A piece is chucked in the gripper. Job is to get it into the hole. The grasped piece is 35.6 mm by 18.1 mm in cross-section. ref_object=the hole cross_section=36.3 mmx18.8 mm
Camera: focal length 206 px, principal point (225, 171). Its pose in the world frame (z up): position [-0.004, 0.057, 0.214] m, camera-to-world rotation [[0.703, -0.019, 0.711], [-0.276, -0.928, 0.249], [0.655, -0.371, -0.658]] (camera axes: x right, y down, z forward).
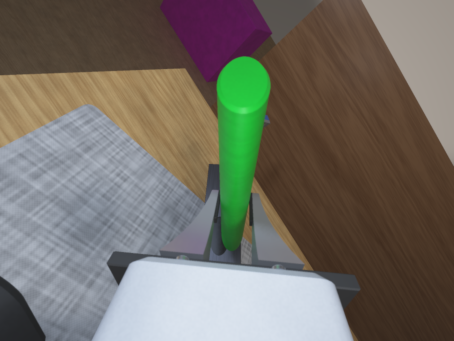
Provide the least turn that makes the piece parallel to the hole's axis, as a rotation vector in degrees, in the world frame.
[5, -1, 4]
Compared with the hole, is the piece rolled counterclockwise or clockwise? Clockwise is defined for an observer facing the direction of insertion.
Clockwise
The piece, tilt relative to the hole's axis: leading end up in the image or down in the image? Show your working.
Leading end at (232, 229)
50 mm back along its center line: (234, 199)
If it were straight, that would be at (235, 206)
The difference has a component of 8.1 px up in the image
At about 1.47 px/mm, that's 8.1 / 1.47 = 5.5 mm
Its rear end leans asin(5.5 / 50) = 6° that way, so its leading end points down in the image
Answer: Down
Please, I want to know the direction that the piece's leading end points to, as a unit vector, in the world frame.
[0.55, -0.38, -0.75]
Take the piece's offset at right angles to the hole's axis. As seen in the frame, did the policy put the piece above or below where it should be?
Below
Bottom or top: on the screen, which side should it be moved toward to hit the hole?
top
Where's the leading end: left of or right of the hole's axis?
Right
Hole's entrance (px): (219, 235)
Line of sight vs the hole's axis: 15 deg
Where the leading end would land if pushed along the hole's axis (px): (231, 237)
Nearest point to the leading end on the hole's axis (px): (219, 227)
